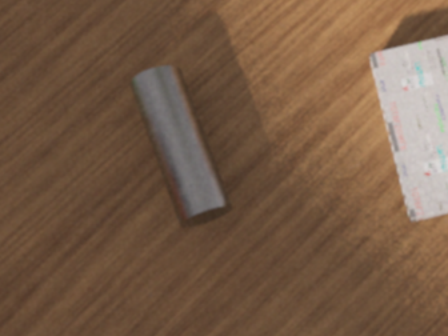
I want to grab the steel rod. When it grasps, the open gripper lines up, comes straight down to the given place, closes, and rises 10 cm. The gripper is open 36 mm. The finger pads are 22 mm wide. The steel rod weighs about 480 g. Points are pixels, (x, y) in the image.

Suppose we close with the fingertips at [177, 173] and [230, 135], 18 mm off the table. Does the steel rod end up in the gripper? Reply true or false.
false
